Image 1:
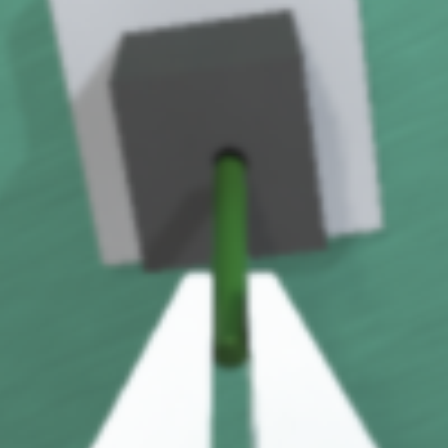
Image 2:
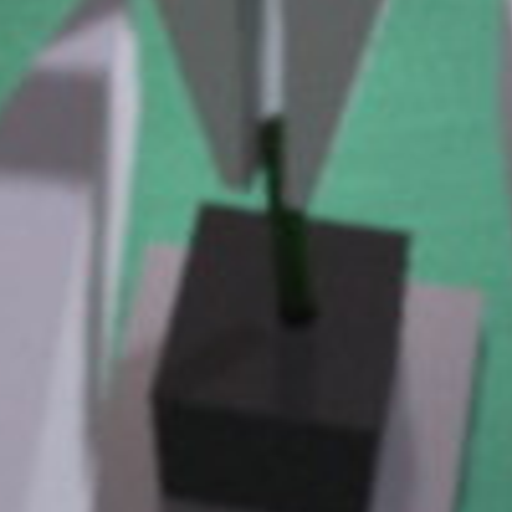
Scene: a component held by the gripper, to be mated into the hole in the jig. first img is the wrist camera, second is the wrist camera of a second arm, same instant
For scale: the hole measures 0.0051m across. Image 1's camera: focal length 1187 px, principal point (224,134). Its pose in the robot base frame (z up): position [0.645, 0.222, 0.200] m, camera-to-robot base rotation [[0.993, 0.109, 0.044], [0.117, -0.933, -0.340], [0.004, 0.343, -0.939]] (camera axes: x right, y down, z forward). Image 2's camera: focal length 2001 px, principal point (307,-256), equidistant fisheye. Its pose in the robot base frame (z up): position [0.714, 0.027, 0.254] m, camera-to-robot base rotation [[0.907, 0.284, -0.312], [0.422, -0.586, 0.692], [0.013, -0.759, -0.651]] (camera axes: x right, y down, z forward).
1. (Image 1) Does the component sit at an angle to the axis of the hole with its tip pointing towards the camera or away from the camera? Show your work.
If it were straight, the component would be seen about 22° from end-on
It's seen about 30° from end-on
Its tail end leans 30 - 22 = 8° away from the camera, so its tip points towards the camera
Answer: Towards

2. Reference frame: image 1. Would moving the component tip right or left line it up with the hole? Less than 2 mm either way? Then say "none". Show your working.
Tip at (228,171), hole at (229,165)
Gap along the axis ≈ 2.9 mm
Pushed straight in, it lands at (228,164)
Its miss has a component of 1.2 px left
Scale that way ≈ 6.69 px/mm
Offset = 1.2 / 6.69 = 0.2 mm
Answer: none
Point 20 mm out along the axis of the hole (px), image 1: (231,220)
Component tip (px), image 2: (294,297)
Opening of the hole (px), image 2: (295,311)
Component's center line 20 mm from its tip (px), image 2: (288,225)
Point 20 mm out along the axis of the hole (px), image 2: (297,221)
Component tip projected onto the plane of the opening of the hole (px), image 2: (294,310)
